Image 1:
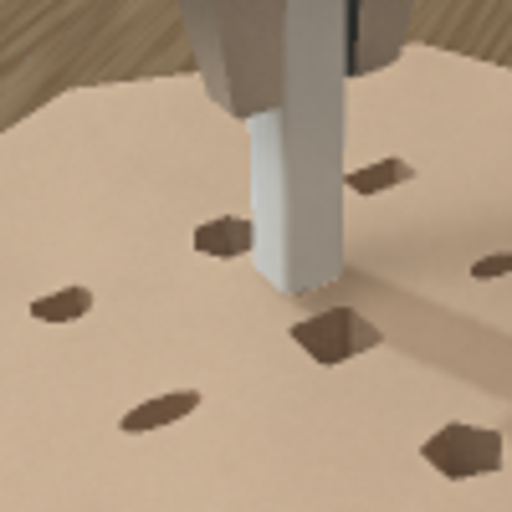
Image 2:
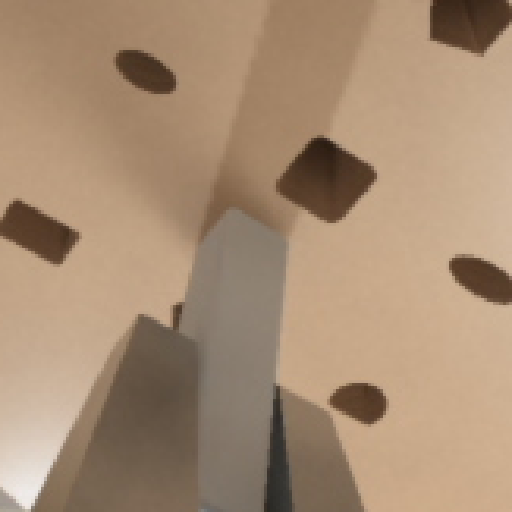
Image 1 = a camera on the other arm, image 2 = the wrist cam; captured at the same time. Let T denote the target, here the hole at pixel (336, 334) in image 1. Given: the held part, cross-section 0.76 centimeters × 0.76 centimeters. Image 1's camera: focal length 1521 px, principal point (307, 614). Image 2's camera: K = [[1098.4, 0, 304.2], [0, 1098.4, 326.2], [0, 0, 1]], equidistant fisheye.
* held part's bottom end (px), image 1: (298, 273)
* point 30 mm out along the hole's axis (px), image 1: (325, 63)
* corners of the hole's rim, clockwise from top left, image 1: (283, 329), (346, 302), (389, 340), (325, 368)
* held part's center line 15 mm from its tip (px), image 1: (296, 146)
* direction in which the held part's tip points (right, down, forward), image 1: [0.01, 0.69, 0.72]
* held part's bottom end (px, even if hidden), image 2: (241, 246)
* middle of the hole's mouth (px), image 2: (326, 181)
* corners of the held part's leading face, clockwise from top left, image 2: (232, 208), (287, 241), (250, 283), (197, 252)
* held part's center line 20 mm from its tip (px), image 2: (222, 371)
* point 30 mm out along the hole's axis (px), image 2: (332, 385)
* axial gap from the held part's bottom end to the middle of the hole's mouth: 0.3 mm
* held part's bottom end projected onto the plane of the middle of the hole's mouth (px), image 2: (242, 245)
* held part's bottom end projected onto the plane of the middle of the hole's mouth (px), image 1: (298, 275)
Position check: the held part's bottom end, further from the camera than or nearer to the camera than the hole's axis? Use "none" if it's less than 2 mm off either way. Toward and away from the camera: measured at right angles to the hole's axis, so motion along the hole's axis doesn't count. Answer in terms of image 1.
further
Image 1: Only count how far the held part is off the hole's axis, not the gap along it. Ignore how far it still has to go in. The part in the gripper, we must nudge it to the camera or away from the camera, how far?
To the camera, 10.9 mm.
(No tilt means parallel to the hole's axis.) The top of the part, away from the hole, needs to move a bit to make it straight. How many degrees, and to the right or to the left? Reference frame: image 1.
2° to the left
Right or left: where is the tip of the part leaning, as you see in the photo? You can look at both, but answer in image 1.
left
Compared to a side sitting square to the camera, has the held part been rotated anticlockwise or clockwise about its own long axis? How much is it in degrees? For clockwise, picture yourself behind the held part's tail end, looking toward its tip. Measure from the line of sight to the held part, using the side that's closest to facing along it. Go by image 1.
32° anticlockwise
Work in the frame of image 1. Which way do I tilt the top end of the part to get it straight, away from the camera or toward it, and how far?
Toward the camera, 2 degrees
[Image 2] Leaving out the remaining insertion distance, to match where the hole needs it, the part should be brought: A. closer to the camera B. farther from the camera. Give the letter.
A
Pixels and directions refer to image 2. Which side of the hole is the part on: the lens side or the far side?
the far side
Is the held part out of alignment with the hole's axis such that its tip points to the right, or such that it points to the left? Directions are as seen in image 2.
right
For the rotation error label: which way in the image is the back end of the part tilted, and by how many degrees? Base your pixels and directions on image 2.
Left, 2°
